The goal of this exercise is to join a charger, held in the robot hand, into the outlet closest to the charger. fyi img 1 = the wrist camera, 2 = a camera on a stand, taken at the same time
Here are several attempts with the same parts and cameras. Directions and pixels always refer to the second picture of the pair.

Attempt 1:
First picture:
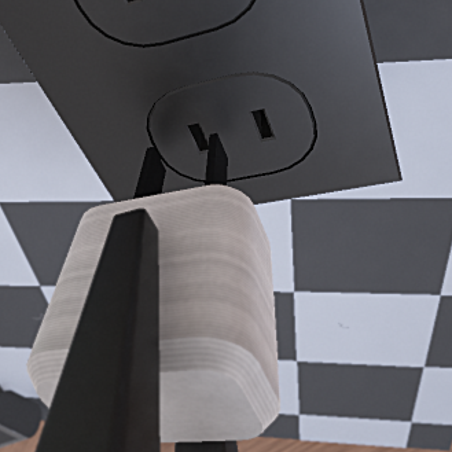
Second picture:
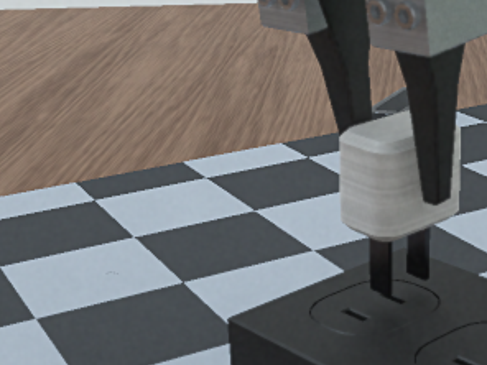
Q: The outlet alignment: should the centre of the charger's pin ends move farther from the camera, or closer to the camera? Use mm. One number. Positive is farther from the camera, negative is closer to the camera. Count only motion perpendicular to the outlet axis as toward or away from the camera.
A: -6
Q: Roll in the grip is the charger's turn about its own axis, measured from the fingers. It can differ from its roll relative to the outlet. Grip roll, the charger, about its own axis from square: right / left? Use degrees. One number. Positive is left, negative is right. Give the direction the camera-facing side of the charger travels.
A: 0
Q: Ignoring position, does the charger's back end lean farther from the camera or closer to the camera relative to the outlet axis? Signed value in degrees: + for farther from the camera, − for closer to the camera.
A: -2
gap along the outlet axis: 3 mm

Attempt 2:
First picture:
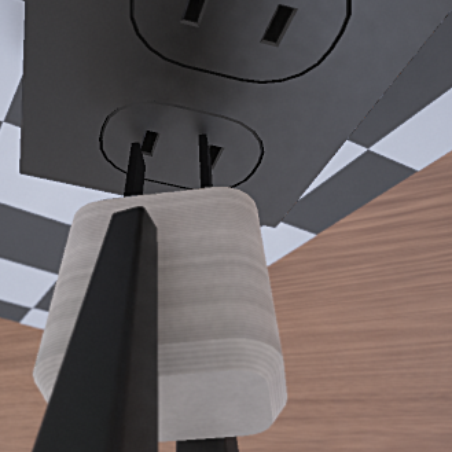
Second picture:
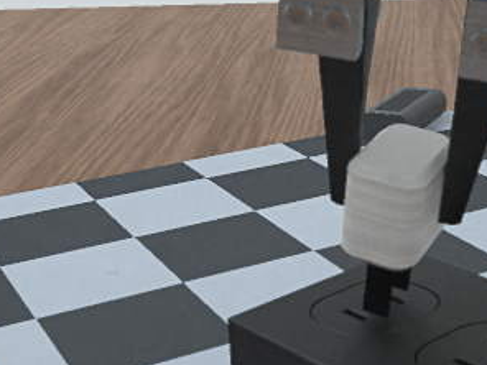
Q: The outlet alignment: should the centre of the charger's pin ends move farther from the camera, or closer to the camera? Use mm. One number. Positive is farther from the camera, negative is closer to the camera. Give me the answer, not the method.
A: 0
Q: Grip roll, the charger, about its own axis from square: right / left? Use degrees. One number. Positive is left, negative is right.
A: 12
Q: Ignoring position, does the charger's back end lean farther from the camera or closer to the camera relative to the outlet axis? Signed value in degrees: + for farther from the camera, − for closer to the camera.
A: -10
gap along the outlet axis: 1 mm

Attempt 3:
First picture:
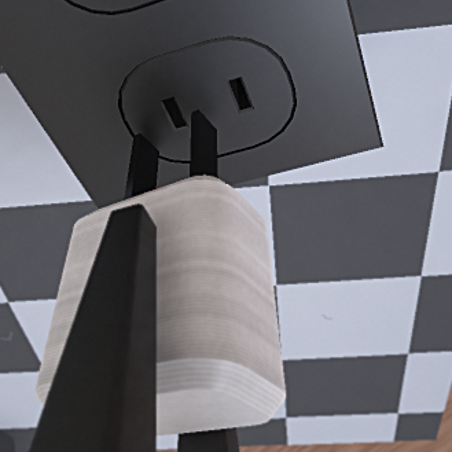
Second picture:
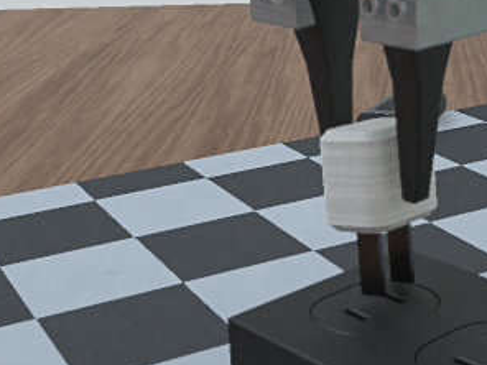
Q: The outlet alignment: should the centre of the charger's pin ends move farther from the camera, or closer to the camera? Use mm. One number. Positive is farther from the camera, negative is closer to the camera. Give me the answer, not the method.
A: -7
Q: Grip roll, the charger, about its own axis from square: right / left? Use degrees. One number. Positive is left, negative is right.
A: -11
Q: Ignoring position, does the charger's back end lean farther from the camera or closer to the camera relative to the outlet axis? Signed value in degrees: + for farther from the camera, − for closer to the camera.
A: 9
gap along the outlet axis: 1 mm
